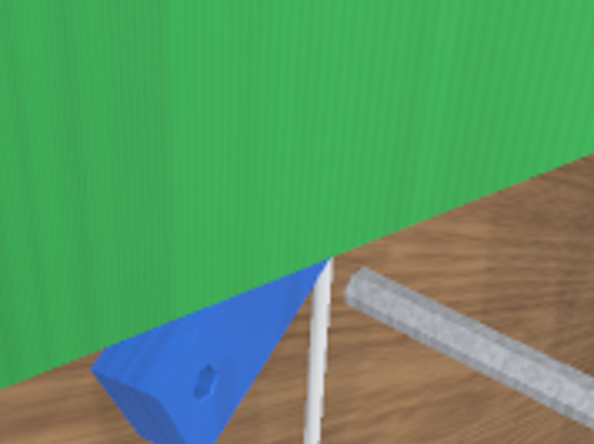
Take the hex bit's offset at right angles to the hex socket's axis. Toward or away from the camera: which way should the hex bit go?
Away from the camera

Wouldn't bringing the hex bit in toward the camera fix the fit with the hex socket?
No

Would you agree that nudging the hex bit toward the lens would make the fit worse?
Yes

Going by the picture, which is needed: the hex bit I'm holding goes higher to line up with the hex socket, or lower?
lower

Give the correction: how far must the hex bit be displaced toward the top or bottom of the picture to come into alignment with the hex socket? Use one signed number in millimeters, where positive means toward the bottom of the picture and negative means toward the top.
+18.9 mm

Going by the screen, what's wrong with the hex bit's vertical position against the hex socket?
It's high

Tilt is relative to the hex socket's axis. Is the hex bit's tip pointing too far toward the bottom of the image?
No

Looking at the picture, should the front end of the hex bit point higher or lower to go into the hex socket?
lower

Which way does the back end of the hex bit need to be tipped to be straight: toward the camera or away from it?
The back end needs to be tipped toward the camera.
